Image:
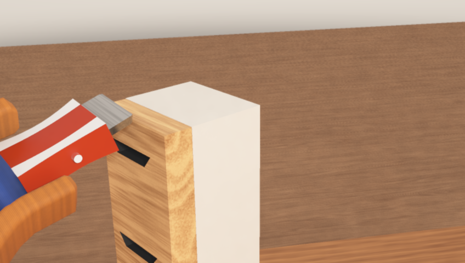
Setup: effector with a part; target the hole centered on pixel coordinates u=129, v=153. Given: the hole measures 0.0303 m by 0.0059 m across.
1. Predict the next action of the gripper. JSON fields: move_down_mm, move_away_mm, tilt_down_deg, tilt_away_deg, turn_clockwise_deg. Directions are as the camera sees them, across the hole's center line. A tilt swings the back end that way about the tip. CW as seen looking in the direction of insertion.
{"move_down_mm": 18.3, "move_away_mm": 8.2, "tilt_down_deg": -15, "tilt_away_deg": -15, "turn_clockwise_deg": 0}
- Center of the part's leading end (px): (119, 108)
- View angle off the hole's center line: 62°
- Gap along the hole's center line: 0.31 cm
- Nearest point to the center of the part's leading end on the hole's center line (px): (123, 155)
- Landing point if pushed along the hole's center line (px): (125, 107)
